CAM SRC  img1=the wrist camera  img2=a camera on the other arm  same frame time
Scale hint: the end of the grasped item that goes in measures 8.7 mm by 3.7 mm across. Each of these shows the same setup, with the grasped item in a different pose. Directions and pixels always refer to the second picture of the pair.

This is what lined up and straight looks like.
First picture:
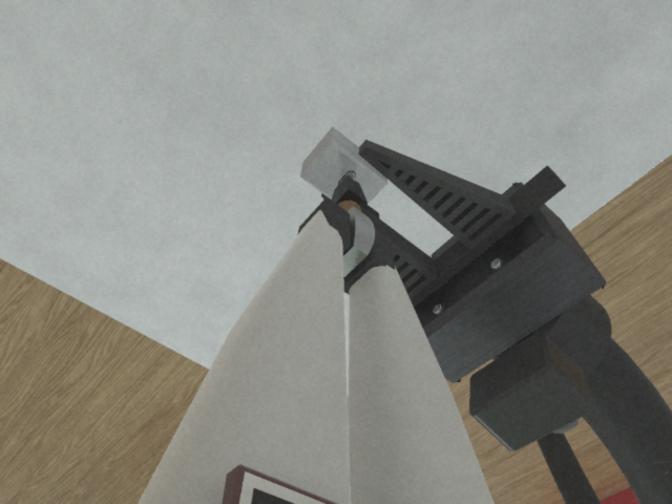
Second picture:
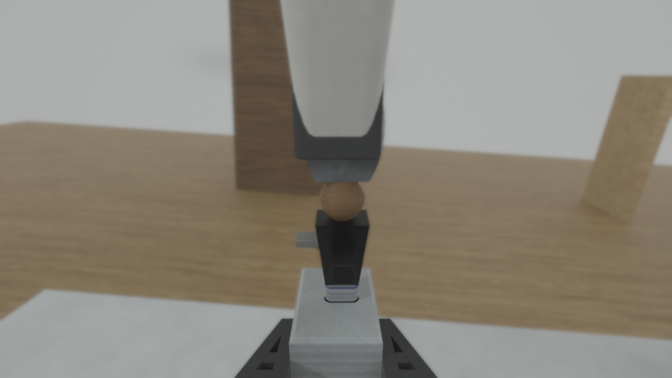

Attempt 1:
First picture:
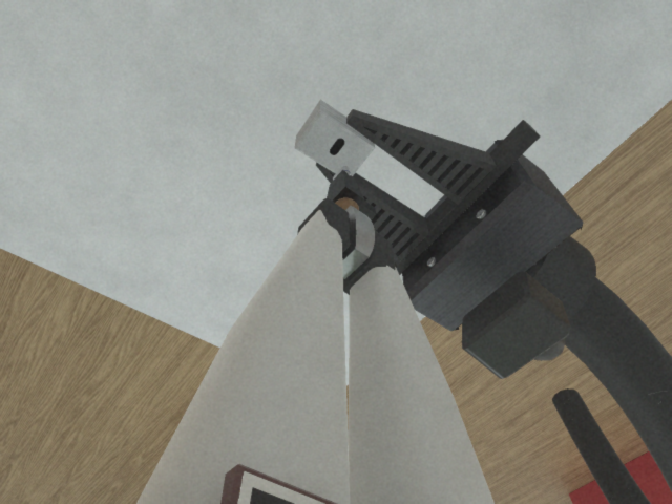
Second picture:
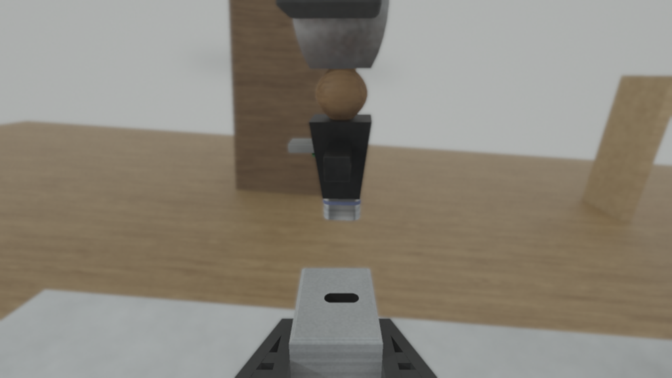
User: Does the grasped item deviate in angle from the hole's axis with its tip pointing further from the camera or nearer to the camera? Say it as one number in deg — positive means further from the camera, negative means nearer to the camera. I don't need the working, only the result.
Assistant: 2
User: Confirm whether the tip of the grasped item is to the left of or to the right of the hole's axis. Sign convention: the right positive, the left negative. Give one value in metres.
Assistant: 0.000
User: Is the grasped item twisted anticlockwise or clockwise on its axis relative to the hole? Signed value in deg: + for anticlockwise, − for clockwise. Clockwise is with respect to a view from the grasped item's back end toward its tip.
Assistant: -4
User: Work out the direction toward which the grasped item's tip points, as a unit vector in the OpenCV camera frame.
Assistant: [0.01, 0.93, 0.37]
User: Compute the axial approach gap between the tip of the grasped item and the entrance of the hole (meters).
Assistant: 0.024

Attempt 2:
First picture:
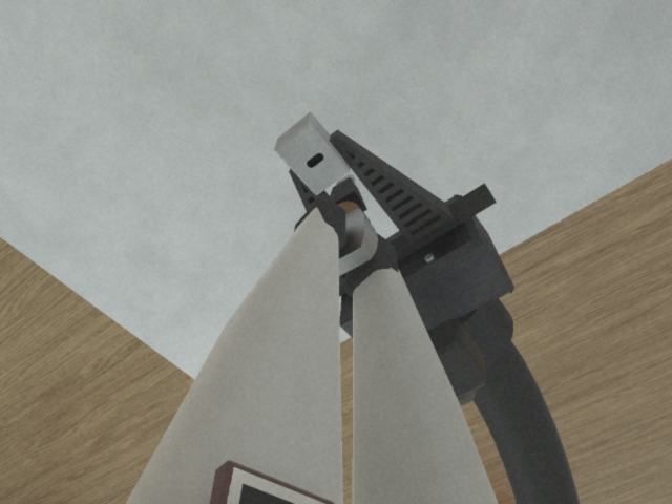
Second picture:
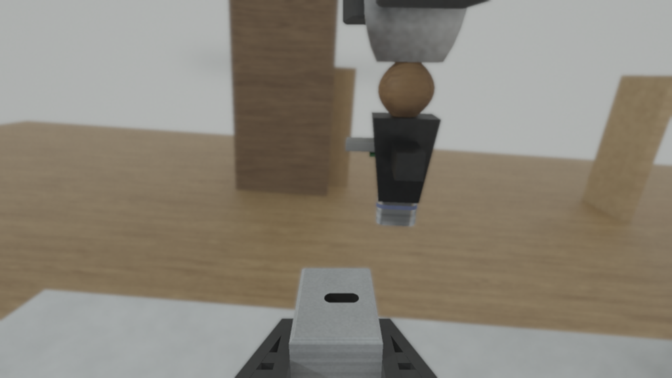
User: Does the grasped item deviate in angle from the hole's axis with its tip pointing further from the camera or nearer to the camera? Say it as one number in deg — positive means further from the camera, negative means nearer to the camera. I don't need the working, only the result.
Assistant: 0
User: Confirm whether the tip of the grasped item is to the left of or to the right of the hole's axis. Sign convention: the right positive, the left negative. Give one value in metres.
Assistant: 0.012
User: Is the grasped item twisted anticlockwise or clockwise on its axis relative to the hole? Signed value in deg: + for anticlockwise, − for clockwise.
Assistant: -5
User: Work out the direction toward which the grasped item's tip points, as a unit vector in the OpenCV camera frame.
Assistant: [-0.02, 0.94, 0.33]
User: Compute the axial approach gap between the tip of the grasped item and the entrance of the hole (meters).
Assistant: 0.025

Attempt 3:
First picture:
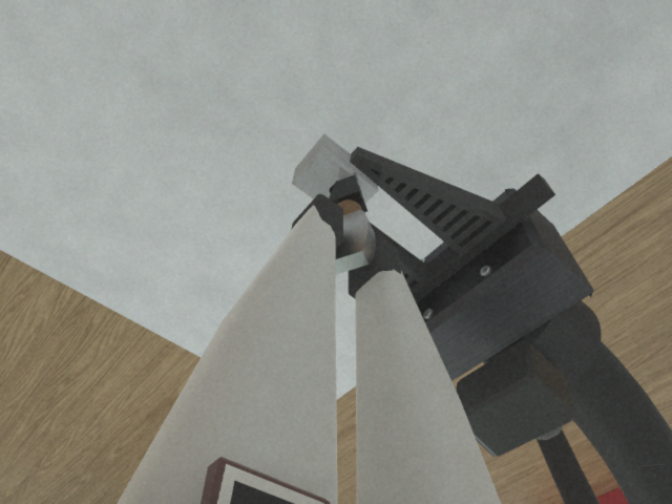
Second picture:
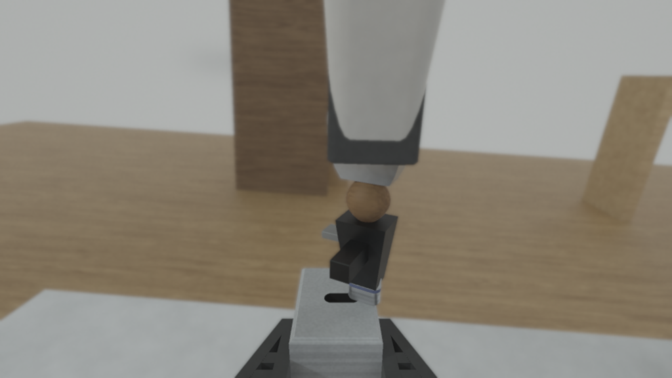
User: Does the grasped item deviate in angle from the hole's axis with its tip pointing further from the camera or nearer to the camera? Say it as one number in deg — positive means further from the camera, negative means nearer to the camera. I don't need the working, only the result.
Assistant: 0
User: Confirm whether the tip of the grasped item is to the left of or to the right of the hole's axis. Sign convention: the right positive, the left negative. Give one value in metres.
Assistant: 0.006
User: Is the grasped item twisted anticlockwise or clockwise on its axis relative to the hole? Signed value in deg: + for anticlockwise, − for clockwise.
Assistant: -28
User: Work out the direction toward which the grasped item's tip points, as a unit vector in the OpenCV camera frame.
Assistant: [-0.01, 0.94, 0.34]
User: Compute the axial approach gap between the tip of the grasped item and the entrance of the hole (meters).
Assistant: 0.000
